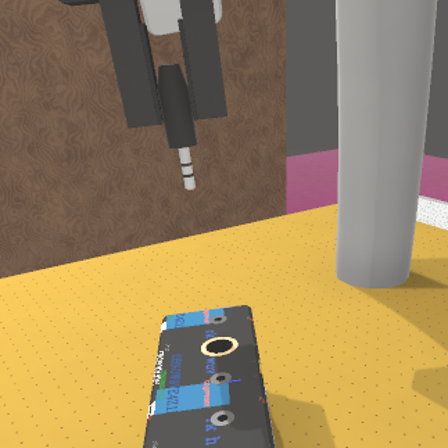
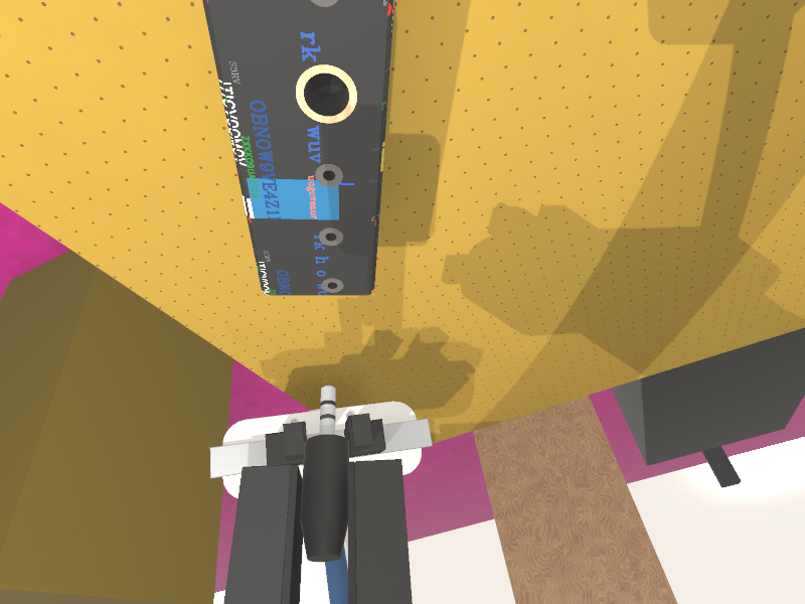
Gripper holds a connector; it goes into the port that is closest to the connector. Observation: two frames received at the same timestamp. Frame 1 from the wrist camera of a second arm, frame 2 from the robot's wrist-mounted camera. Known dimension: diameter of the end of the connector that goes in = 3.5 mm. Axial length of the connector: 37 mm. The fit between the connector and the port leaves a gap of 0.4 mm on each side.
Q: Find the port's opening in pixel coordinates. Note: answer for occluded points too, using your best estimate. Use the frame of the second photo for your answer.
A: (329, 175)

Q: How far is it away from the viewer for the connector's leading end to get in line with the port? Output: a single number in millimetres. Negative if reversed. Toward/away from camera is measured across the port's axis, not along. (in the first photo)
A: 2.1

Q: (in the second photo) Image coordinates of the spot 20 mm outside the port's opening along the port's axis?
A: (327, 214)

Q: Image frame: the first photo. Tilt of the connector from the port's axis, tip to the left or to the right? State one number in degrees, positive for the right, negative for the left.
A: 0

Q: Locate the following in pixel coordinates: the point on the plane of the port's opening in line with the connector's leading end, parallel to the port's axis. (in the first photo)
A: (224, 380)

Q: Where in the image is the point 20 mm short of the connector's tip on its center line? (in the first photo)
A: (179, 125)

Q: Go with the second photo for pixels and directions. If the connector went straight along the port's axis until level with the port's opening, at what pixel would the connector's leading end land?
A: (333, 180)

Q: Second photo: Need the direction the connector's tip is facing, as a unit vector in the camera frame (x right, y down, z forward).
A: [-0.07, -0.77, 0.63]

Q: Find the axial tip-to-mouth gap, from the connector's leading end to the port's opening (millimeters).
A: 80.3

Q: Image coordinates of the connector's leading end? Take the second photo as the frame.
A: (328, 387)

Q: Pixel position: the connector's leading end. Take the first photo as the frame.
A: (190, 189)

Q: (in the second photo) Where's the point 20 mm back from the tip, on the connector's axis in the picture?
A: (326, 470)

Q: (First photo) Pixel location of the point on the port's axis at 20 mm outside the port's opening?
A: (213, 338)

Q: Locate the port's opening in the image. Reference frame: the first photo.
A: (220, 378)

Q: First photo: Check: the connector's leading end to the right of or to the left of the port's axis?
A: right

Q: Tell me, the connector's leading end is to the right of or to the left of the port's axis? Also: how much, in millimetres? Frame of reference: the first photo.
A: 1.4 mm right
